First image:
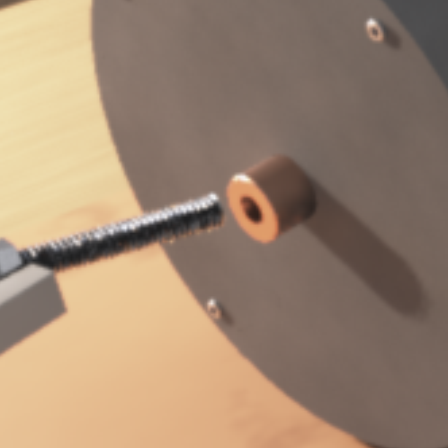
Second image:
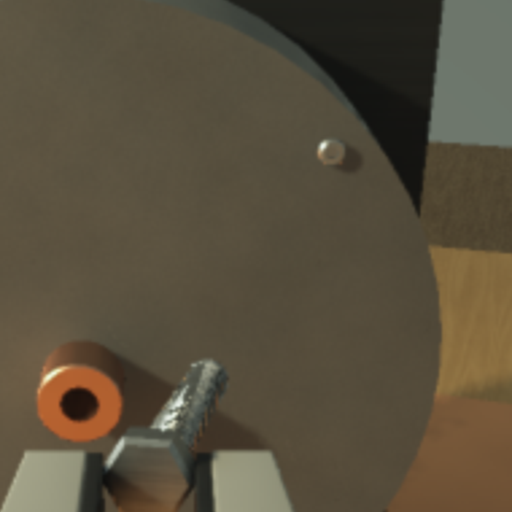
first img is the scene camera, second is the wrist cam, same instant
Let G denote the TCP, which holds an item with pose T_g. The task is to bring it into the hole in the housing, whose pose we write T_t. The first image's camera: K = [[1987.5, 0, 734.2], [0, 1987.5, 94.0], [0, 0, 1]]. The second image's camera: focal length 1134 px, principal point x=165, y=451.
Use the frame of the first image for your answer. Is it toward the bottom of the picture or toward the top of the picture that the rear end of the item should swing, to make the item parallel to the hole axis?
down
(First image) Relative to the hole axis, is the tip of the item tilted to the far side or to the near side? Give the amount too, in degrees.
near side, 7°
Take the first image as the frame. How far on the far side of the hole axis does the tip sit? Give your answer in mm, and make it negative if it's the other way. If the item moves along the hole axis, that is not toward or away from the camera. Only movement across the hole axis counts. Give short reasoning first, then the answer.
The first image: tip at x=217, y=210, hole at x=251, y=210
The second image: tip at x=208, y=379, hole at x=79, y=404
Let g be the gap along the axis, d the offset away from the first image's camera, and s the offset downward in the first image
s ≈ -4.0 mm
In the first image it looks 6.6 mm out along the axis: 0.87 g + 0.49 d = 6.6
In the second image it looks 22.9 mm across the axis (right is positive): -0.8 d + 0.6 s = 22.9
Solving: g = 25.4 mm, d = -31.6 mm
So: -31.6
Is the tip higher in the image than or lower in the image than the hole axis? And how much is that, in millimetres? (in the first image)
higher, 4.0 mm
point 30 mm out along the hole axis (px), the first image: x=154, y=266
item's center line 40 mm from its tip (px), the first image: x=47, y=258
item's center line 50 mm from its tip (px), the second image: x=149, y=475
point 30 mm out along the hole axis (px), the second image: x=69, y=476
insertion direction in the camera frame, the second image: [0.00, -0.49, 0.87]
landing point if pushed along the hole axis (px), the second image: x=204, y=326
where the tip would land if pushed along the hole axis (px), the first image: x=300, y=162
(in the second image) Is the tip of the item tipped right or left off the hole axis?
right
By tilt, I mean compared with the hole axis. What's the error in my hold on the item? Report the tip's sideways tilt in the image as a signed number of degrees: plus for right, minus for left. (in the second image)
12°
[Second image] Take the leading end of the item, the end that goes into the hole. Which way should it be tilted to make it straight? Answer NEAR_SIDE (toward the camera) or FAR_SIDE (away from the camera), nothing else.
NEAR_SIDE
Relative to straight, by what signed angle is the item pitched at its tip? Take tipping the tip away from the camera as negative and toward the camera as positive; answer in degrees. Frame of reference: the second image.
-8°
